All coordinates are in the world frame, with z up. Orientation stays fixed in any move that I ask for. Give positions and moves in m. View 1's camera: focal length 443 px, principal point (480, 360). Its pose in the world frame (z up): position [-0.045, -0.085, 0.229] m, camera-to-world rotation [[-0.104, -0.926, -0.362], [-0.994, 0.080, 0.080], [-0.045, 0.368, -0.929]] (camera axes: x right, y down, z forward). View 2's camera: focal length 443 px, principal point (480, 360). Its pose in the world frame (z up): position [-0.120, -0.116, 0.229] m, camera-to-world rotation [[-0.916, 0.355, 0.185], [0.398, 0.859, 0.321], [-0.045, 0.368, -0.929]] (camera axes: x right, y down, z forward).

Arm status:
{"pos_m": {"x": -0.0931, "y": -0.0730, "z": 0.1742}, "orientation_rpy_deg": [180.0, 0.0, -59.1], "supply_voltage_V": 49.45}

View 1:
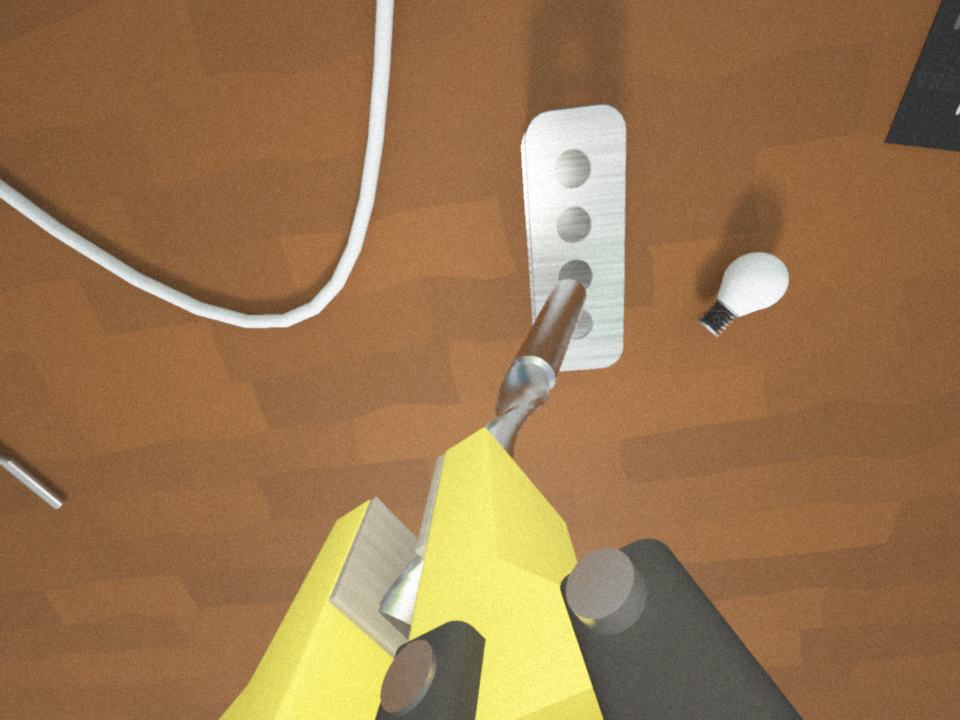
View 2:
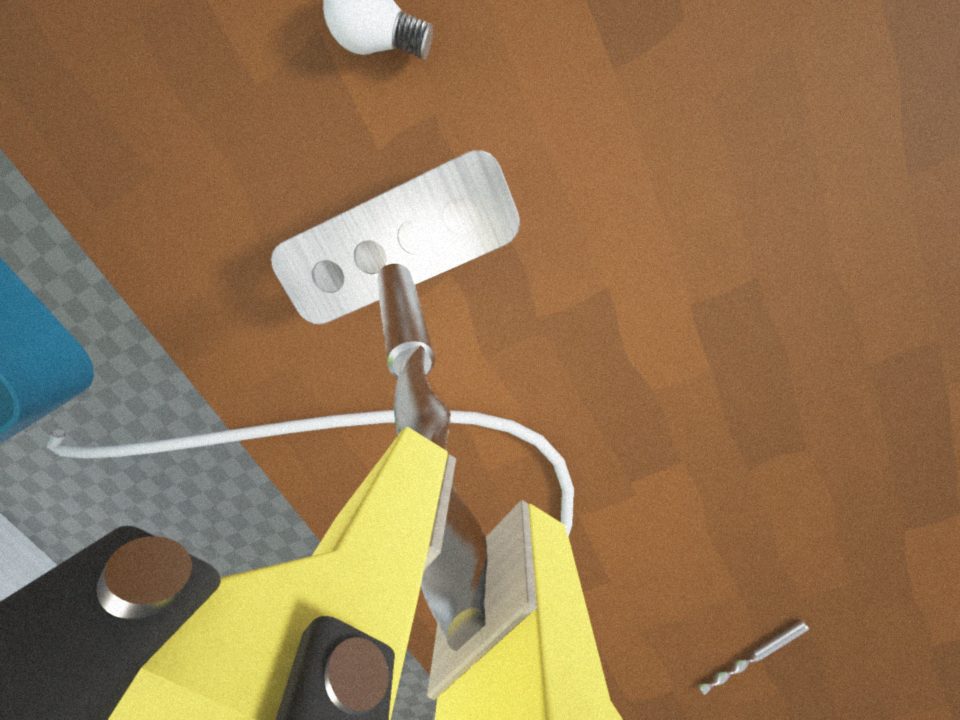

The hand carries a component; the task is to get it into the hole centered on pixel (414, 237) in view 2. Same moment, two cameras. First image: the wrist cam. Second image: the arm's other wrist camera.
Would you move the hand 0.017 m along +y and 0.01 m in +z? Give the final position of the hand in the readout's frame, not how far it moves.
{"x": -0.0931, "y": -0.0560, "z": 0.1842}

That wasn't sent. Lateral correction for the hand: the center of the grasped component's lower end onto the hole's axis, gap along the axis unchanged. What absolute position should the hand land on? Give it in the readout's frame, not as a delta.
{"x": -0.0958, "y": -0.0807, "z": 0.1742}
